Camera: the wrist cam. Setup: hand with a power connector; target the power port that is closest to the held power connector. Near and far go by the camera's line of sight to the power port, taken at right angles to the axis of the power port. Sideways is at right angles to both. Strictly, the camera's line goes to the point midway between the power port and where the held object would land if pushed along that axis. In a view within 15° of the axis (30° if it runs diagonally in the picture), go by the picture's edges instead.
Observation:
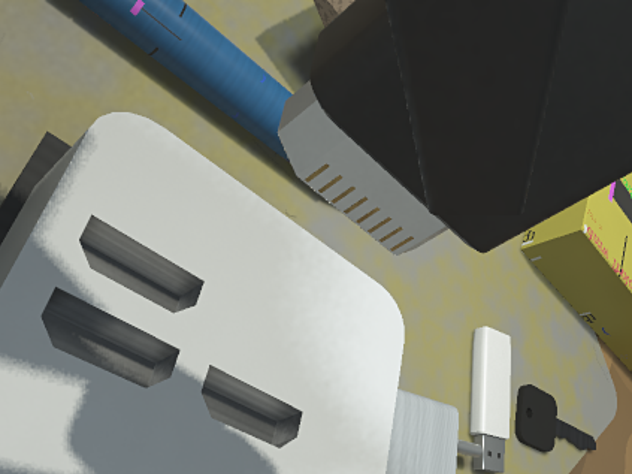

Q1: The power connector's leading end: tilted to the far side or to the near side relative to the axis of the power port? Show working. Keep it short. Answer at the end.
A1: If it were straight, the power connector would be seen about 53° from end-on
It's seen about 59° from end-on
Its back end leans 59 - 53 = 6° to the far side, so its leading end points to the near side
Answer: near side

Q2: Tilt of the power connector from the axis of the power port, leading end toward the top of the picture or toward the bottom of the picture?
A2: down
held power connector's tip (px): [351, 191]
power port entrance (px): [111, 343]
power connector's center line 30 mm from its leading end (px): [567, 41]
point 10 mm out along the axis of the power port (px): [140, 325]
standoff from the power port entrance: 60.8 mm
